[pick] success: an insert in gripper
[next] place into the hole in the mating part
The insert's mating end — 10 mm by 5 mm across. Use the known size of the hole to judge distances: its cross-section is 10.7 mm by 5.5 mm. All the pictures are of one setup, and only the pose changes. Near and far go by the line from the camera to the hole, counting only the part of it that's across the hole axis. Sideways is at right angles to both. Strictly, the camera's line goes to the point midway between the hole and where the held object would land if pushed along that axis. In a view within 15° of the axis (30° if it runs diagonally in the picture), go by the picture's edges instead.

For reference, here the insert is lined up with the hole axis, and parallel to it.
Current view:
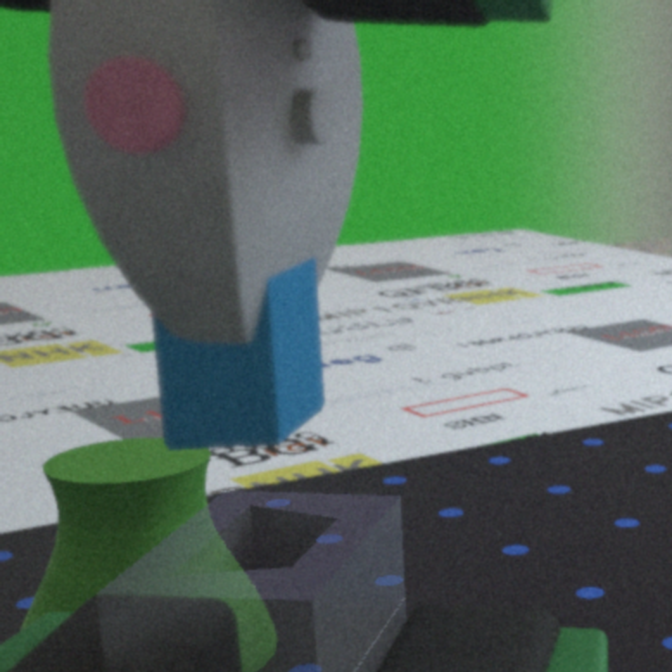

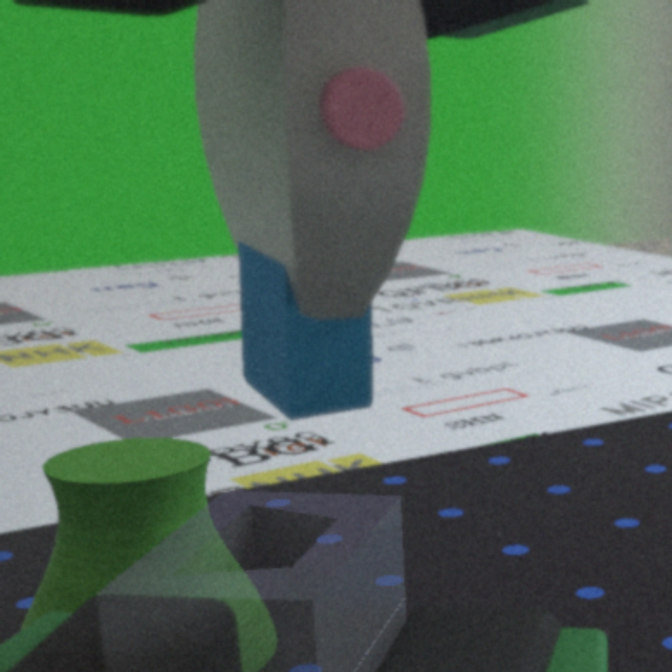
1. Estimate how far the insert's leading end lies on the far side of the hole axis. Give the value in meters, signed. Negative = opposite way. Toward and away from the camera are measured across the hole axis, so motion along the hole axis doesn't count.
0.007
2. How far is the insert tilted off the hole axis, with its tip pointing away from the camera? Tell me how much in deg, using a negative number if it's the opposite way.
-1

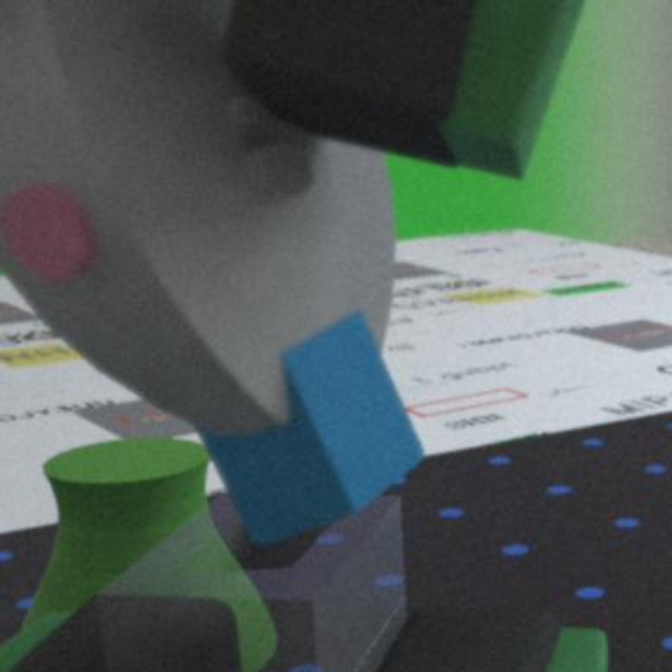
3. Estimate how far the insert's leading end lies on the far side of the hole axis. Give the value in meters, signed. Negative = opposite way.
-0.005

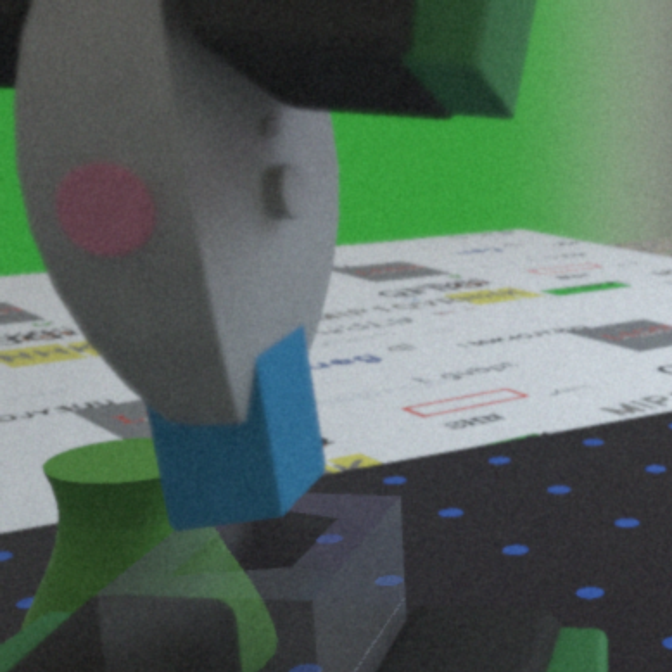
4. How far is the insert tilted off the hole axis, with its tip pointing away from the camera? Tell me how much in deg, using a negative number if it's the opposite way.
0

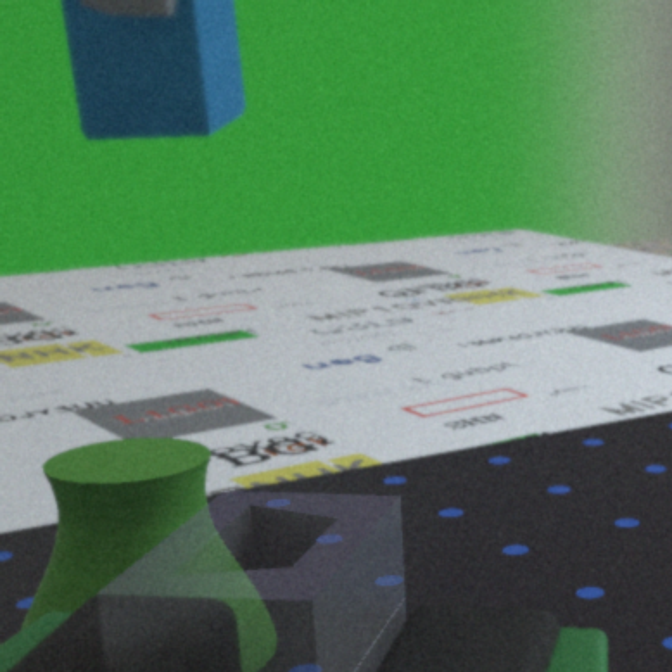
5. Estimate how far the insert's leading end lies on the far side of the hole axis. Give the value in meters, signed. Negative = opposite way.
0.000
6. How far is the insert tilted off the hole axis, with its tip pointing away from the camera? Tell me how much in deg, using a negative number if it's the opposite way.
5

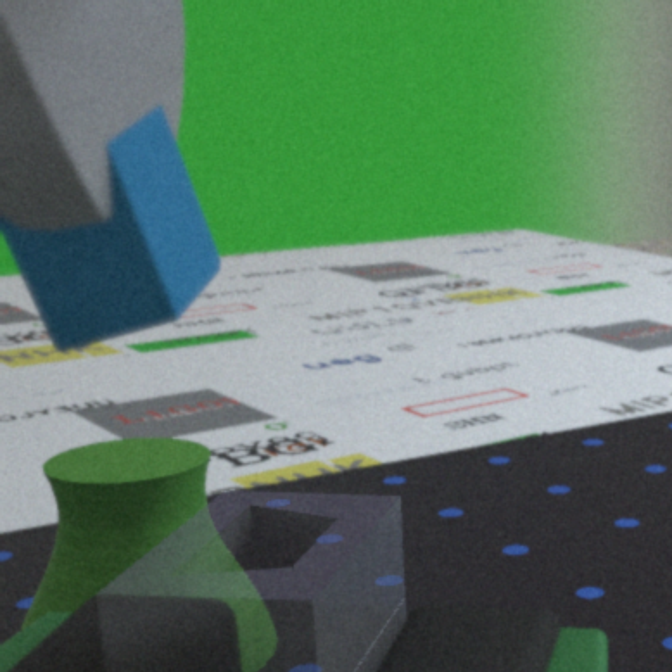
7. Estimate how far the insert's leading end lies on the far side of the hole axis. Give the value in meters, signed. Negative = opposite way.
-0.002
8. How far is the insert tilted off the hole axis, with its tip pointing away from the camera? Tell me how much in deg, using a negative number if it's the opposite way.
7

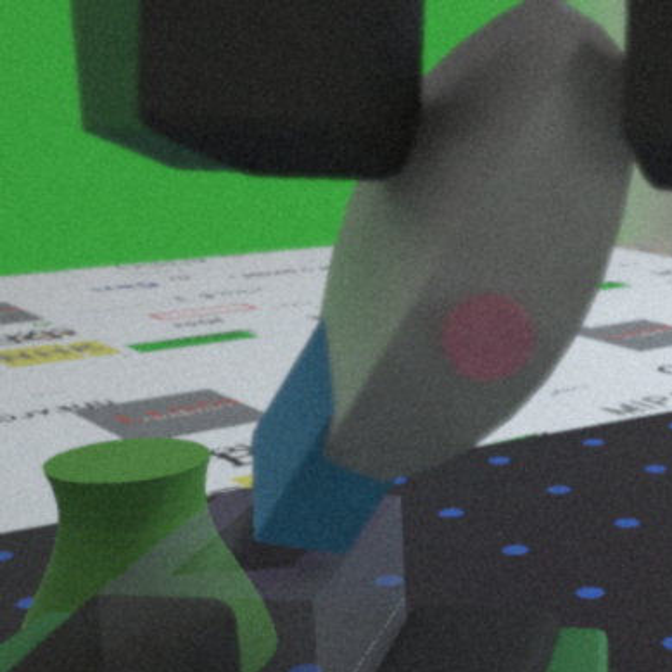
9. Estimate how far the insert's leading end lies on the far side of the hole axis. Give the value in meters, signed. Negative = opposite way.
-0.001
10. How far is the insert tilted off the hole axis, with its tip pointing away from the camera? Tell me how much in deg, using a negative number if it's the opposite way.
15

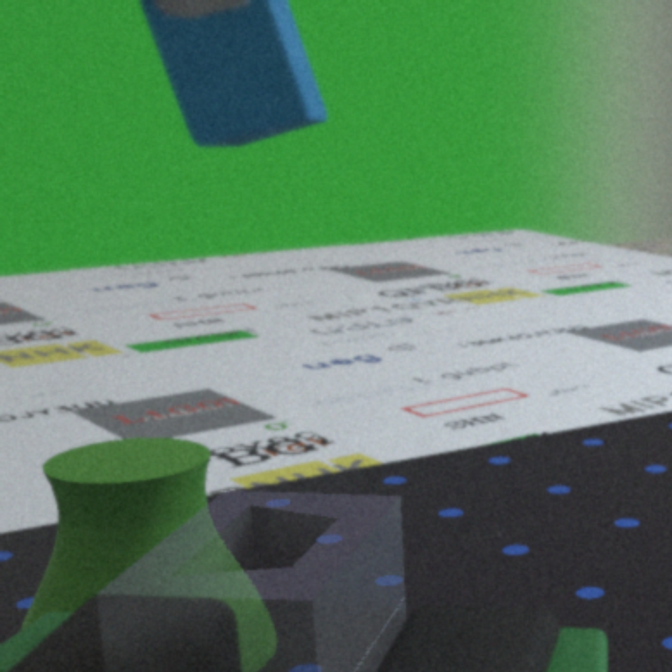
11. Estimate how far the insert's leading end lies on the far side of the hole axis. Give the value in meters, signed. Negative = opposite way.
-0.001
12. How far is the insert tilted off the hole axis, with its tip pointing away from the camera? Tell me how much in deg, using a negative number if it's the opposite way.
-7
